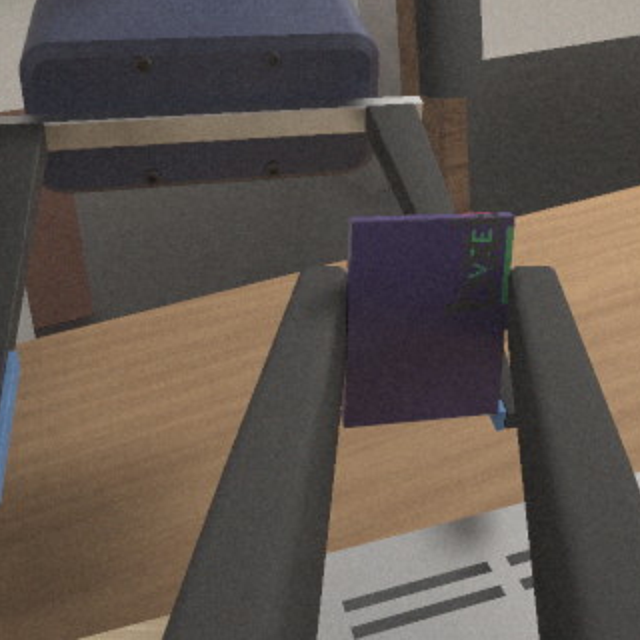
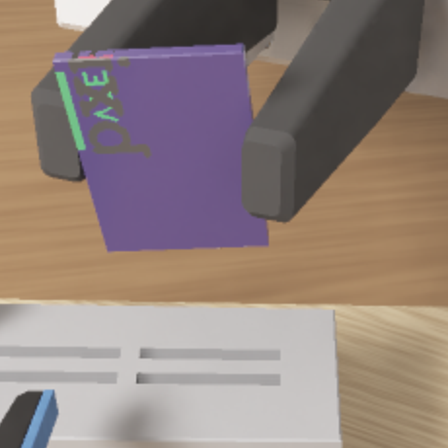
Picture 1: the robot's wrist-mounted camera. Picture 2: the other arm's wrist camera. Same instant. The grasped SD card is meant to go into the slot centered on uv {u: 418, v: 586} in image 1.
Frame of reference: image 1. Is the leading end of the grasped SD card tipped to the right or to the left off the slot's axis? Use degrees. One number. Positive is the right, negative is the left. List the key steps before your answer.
Leading end at (420, 418)
30 mm back along its center line: (432, 229)
If it were straight, that would be at (409, 232)
The difference has a component of 23.2 px to the right
At about 7.05 px/mm, that's 23.2 / 7.05 = 3.3 mm
Its rear end leans asin(3.3 / 30) = 6° that way, so its leading end points to the left
So: -6

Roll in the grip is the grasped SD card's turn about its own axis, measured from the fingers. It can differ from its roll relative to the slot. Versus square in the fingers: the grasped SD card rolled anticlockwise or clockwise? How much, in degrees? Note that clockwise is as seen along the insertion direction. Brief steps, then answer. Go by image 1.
Across its leading end, its midline runs from (342, 425) to (495, 411)
Square in the fingers, that would run from (341, 414) to (500, 422)
So it's rolled about 16° anticlockwise
So: anticlockwise, 16°

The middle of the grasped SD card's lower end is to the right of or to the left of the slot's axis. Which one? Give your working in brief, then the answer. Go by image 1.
Leading end at (420, 418), slot at (418, 586)
Gap along the axis ≈ 30.0 mm
Pushed straight in, it lands at (430, 582)
Its miss has a component of 12.5 px to the right
Scale that way ≈ 6.27 px/mm
Offset = 12.5 / 6.27 = 2.0 mm
So: right

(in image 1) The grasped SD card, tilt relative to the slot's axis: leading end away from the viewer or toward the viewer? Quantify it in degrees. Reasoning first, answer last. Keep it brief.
If it were straight, the grasped SD card would be seen about 58° from end-on
It's seen about 60° from end-on
Its rear end leans 60 - 58 = 2° away from the viewer, so its leading end points toward the viewer
So: toward, 2°
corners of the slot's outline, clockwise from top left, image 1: (341, 601), (486, 561), (492, 571), (345, 612)
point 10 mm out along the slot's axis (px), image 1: (414, 533)
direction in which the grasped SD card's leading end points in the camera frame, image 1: [-0.06, 0.96, 0.26]
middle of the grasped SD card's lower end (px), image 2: (188, 245)
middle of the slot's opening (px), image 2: (208, 378)
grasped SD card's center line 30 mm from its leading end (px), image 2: (151, 66)
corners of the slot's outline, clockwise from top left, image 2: (137, 372), (280, 374), (280, 385), (135, 383)
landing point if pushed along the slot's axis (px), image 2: (196, 378)
